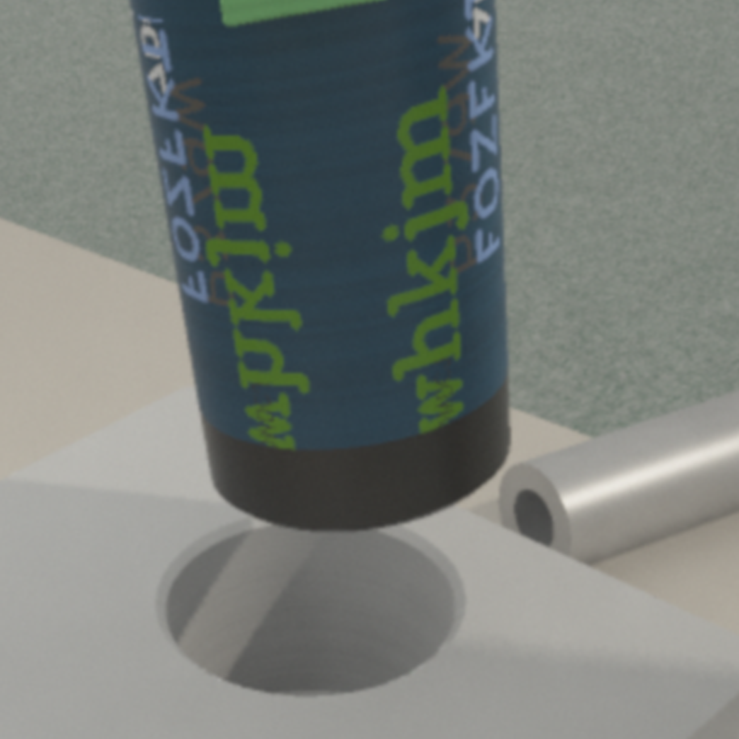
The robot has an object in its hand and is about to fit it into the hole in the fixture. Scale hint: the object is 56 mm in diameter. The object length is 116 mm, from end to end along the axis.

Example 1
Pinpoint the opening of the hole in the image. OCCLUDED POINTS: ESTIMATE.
[308, 594]
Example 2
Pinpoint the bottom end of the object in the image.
[358, 461]
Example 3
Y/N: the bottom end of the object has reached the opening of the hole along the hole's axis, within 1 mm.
no
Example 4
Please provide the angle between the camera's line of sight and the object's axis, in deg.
62°
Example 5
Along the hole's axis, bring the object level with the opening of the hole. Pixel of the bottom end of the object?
[356, 591]
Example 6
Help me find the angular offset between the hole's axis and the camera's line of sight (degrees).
53°
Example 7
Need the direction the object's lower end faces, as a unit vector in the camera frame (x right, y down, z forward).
[0.18, 0.83, 0.53]
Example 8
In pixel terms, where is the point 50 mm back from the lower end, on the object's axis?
[331, 200]
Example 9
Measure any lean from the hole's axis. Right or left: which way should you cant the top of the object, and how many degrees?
Right, 6 degrees
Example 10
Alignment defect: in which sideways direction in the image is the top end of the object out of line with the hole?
Left
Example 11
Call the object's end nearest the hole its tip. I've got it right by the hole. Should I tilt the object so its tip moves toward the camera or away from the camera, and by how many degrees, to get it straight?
Tip away from the camera, 4°
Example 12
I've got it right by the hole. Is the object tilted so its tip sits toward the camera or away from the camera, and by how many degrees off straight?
Tip toward the camera, 4°
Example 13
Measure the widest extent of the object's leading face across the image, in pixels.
279 px
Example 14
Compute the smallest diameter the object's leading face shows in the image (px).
127 px
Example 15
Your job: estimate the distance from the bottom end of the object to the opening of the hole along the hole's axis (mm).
31 mm
